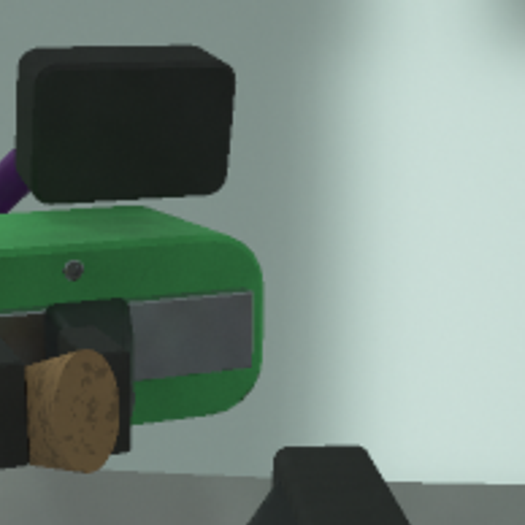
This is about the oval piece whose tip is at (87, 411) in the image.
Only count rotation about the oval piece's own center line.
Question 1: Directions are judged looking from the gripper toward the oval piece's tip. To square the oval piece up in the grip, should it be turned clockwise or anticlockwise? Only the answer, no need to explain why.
Clockwise
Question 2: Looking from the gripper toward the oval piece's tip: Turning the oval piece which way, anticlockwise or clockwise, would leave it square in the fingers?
Clockwise
